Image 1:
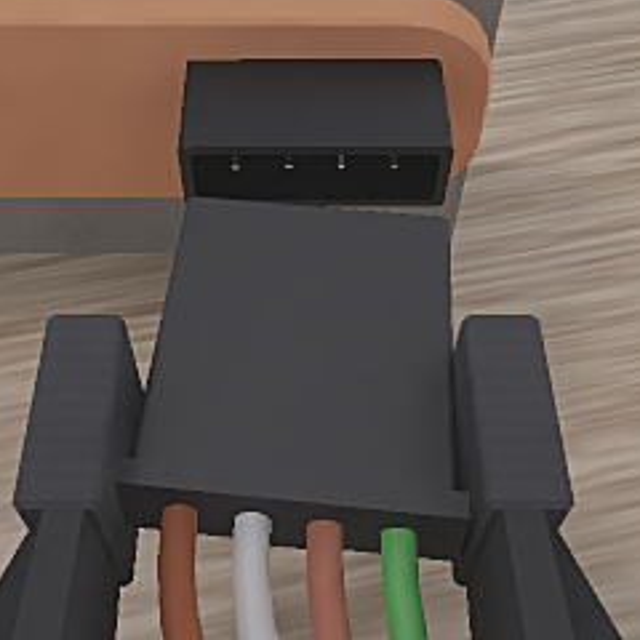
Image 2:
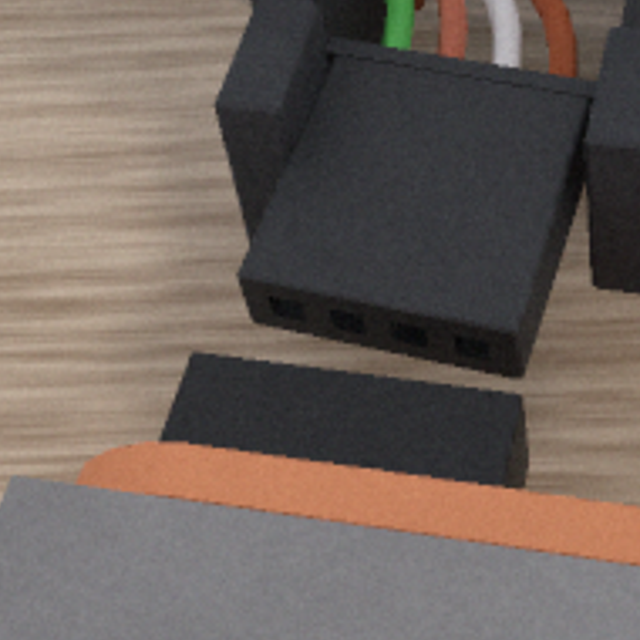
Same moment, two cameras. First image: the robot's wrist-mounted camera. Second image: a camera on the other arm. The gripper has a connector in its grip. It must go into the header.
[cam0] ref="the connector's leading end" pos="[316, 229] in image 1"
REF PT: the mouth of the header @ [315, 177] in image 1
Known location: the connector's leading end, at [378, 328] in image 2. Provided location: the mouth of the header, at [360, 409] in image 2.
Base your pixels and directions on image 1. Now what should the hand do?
Tilt the connector's rear end 5 degrees right and 5 degrees to the far side, pivoting on its leading end. Move the connector 2 mm to the far side. Then slide it straight in.

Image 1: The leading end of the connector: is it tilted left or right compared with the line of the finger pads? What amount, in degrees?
6 degrees right

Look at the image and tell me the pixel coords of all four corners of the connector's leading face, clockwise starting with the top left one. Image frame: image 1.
[187, 194], [450, 215], [441, 264], [192, 242]

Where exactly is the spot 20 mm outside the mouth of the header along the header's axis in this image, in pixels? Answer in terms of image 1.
[318, 350]

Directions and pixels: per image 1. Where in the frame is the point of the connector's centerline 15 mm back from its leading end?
[303, 363]

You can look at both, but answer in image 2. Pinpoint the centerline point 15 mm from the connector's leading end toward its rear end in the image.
[428, 198]

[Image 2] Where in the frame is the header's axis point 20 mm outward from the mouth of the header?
[410, 236]

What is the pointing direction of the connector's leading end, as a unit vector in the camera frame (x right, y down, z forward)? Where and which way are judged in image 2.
[-0.29, 0.74, -0.61]

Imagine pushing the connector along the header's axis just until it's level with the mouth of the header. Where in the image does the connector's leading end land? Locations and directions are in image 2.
[358, 398]

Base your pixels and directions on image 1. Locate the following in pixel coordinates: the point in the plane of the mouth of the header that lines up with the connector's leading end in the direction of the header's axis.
[315, 168]

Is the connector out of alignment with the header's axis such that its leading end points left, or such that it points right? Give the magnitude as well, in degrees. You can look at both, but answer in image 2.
4 degrees left
